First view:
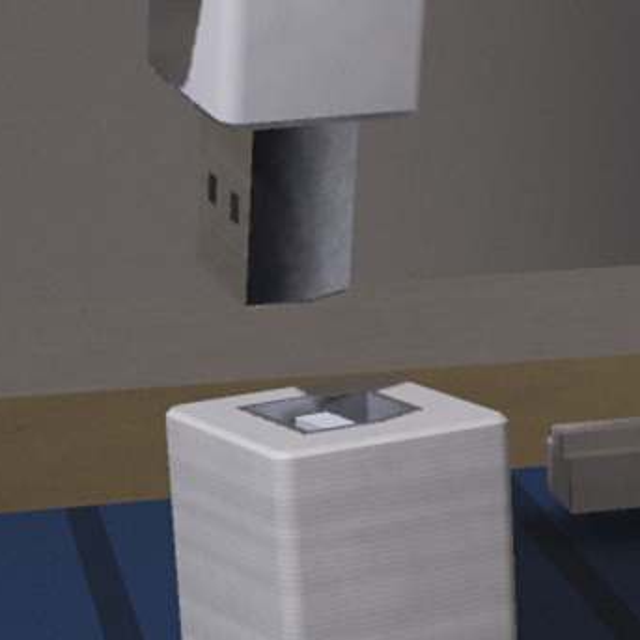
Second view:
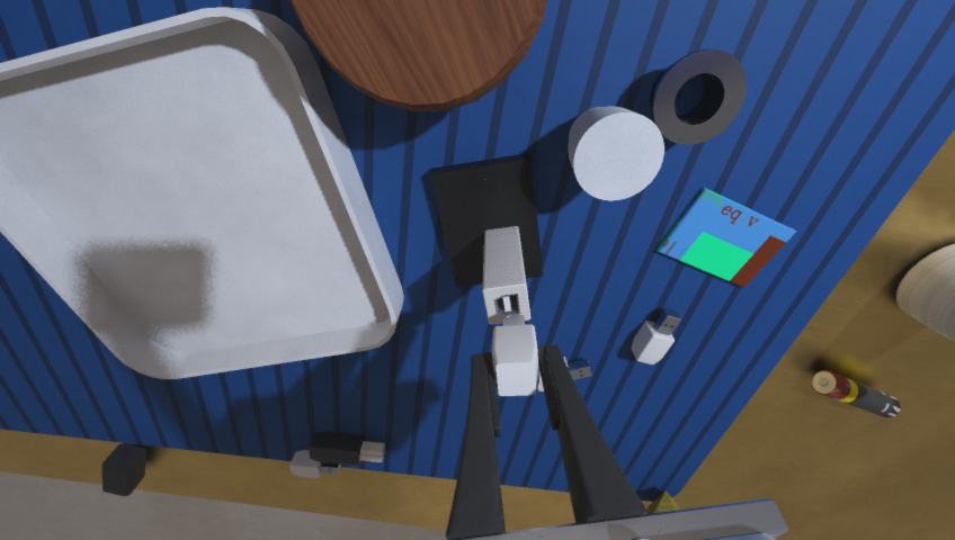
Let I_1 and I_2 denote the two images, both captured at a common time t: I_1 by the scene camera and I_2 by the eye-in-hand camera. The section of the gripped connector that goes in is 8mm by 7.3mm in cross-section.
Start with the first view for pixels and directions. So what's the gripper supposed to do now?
Swing the gripped connector's rear end 6 degrees left and 11 degrees away from the camera, pivoting on its tip. Turn it 4 degrees counterclockwise, as seen from its rear end. Move the gripped connector 3.1 mm right and 1.9 mm toward the camera. Then push it straight in.
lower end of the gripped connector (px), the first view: [275, 281]
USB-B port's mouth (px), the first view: [334, 410]
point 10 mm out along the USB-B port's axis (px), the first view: [324, 249]
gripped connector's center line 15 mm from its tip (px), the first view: [286, 43]
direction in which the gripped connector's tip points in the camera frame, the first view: [-0.07, 0.88, 0.47]
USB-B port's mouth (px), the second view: [507, 305]
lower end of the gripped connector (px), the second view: [514, 325]
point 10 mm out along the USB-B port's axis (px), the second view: [508, 323]
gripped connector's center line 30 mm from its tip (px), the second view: [516, 375]
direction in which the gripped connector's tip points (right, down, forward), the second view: [0.06, -0.32, 0.94]
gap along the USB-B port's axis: 7.9 mm
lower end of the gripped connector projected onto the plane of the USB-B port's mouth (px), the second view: [513, 311]
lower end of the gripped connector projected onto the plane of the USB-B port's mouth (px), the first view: [283, 406]

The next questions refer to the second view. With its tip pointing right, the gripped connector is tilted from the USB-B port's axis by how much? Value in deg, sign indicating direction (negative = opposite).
+1

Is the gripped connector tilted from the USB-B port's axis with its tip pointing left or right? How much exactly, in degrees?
right, 1 degree

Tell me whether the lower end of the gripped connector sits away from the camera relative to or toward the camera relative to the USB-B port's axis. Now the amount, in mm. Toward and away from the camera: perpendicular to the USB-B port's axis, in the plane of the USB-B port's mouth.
away, 2.9 mm

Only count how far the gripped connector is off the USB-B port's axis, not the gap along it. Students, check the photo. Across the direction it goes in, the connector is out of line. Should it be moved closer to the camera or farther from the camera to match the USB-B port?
Closer
